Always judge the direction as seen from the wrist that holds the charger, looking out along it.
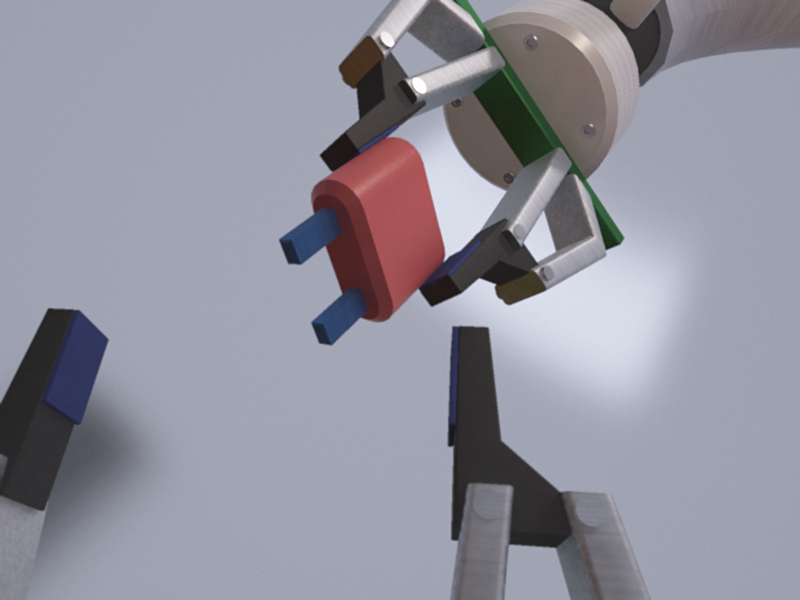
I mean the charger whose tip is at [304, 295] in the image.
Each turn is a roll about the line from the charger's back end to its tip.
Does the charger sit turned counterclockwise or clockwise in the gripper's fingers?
Counterclockwise
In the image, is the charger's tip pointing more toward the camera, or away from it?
Toward
